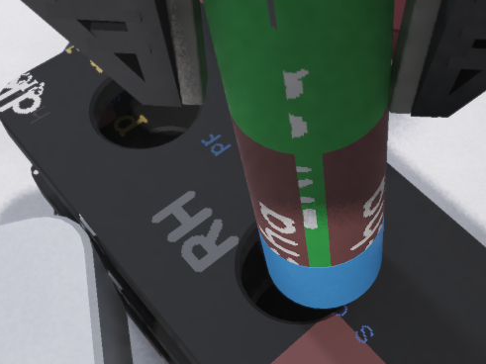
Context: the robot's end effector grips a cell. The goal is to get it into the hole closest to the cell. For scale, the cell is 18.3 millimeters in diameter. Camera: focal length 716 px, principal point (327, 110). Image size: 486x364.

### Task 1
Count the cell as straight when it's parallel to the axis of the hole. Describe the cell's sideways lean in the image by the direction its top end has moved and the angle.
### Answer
Left, 3°
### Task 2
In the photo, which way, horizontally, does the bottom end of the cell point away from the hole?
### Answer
Right
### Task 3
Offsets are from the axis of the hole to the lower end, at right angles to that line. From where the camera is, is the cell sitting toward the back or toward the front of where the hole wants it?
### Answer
front
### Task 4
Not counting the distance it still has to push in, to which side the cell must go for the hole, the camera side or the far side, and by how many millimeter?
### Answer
To the far side, 1 mm.
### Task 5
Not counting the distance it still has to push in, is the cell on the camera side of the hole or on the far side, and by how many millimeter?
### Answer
On the camera side, 1 mm.
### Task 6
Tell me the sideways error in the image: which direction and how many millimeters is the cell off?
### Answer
Right, 4 mm
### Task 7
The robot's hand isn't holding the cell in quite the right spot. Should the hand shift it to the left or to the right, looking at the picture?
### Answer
It should shift it to the left.
